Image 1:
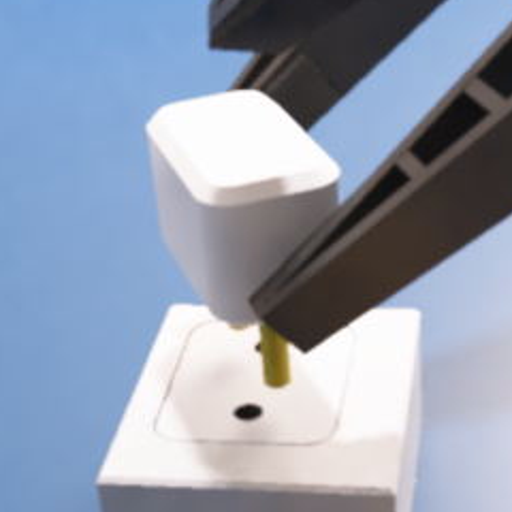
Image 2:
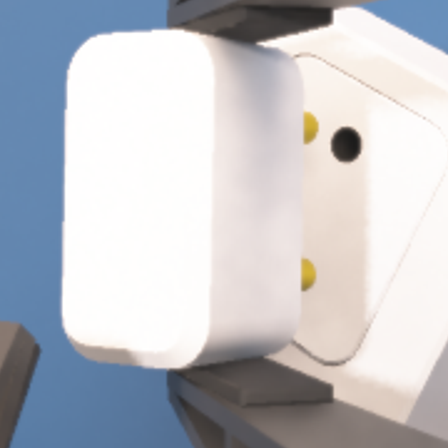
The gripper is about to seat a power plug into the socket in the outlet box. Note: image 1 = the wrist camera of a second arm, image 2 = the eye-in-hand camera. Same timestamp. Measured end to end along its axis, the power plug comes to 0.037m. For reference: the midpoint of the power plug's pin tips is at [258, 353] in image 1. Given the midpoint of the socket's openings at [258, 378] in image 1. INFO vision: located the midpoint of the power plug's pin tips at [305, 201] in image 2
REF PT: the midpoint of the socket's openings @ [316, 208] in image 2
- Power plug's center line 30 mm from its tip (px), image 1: [241, 181]
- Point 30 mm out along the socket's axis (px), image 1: [243, 209]
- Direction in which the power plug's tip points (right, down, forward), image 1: [0.09, 0.85, 0.52]
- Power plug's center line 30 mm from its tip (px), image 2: [165, 198]
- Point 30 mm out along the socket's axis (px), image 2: [182, 209]
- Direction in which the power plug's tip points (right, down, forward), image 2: [0.58, 0.04, 0.81]
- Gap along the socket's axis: 3.9 mm
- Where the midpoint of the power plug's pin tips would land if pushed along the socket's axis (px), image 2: [320, 201]
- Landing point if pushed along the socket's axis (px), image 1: [260, 374]

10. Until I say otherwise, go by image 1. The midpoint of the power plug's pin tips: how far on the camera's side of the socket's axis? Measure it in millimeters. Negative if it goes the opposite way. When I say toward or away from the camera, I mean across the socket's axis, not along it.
-1.1

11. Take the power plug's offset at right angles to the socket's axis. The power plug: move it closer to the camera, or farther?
Closer

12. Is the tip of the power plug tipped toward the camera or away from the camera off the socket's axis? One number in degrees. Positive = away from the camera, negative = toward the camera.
0

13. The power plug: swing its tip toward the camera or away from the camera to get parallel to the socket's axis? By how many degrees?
0°

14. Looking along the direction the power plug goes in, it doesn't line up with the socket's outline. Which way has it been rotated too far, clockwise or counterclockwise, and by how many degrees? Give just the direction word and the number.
counterclockwise 28

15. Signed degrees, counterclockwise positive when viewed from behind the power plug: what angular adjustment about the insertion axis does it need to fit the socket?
-28
